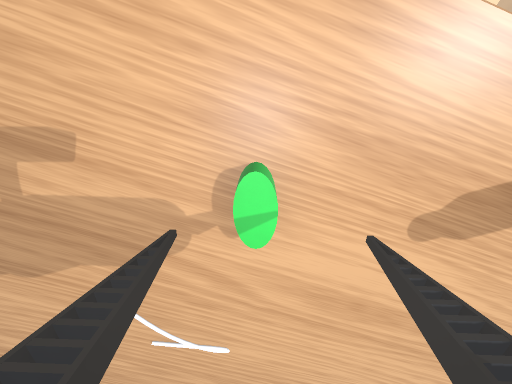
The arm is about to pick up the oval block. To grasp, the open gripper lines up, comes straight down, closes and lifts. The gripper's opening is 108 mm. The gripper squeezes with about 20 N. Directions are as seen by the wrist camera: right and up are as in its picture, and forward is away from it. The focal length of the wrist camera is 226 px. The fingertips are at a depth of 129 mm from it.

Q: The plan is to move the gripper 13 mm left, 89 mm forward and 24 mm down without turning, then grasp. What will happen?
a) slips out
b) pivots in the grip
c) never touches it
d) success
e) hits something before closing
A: c
